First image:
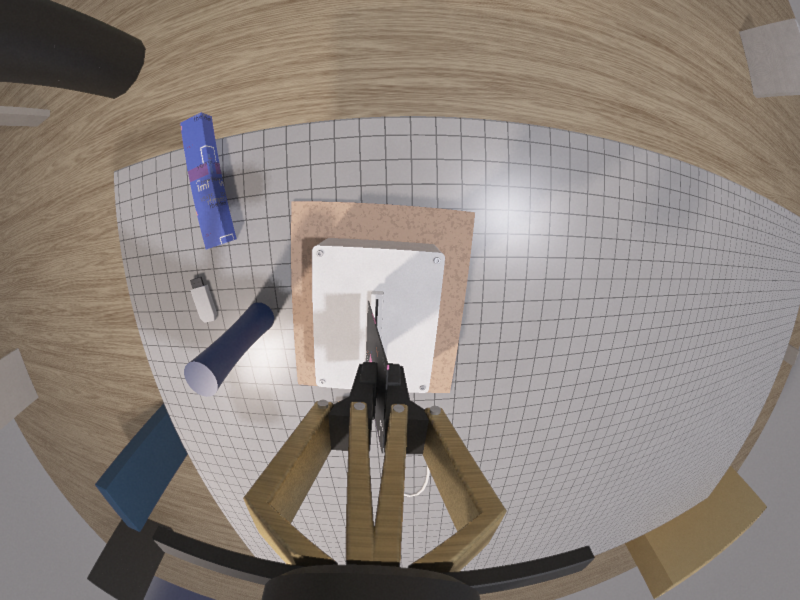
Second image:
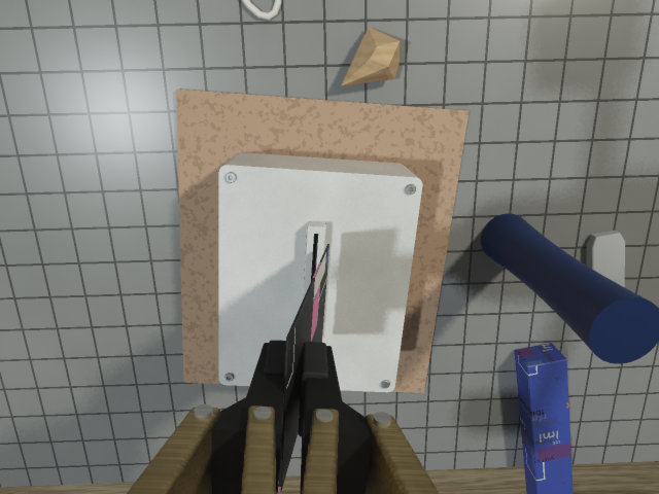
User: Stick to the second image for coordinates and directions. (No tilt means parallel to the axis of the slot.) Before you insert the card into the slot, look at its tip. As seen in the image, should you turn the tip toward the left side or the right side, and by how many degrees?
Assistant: The left side, 9 degrees
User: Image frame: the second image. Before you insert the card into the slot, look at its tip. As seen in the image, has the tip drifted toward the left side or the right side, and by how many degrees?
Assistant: The right side, 9 degrees
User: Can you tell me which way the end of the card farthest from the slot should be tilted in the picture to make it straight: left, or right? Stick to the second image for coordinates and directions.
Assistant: Right
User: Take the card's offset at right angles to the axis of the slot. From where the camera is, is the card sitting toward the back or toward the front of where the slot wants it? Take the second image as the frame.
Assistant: back
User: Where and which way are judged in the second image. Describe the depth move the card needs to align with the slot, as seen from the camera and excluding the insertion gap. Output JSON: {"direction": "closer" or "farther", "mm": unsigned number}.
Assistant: {"direction": "closer", "mm": 2.1}
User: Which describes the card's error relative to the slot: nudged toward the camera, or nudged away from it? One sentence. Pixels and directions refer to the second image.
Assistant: It's nudged away from the camera.
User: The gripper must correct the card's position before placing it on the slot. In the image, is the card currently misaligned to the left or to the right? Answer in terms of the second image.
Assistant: To the right
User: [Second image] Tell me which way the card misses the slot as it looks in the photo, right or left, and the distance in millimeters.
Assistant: Right, 5.5 millimeters
